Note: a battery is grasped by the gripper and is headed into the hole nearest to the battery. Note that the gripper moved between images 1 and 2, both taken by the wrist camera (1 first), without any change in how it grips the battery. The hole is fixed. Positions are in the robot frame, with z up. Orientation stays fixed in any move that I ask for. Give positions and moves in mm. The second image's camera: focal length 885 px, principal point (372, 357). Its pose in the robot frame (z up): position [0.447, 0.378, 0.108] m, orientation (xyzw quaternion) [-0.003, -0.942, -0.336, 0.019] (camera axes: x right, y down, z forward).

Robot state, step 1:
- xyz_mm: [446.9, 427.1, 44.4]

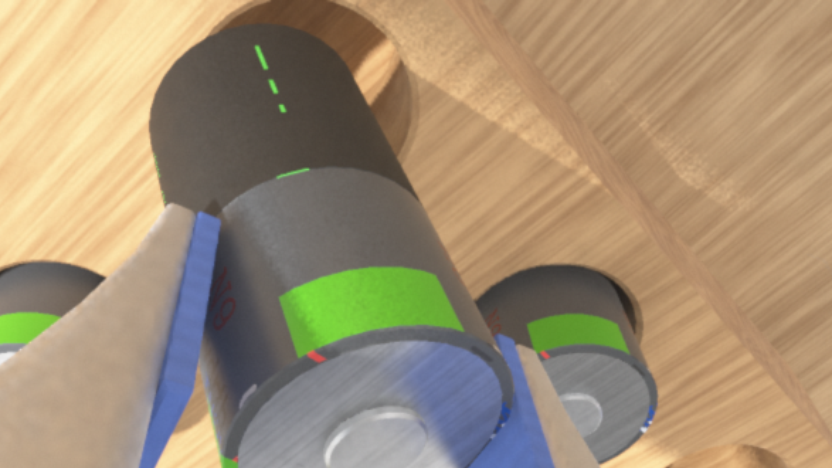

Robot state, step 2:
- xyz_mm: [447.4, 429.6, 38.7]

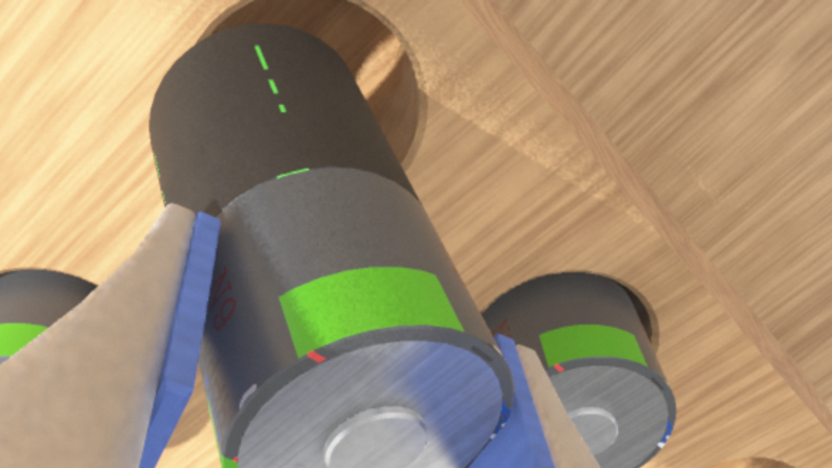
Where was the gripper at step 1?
[446.9, 427.1, 44.4]
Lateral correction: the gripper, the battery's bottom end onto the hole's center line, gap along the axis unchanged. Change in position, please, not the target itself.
[-5.7, 0.2, 0.0]
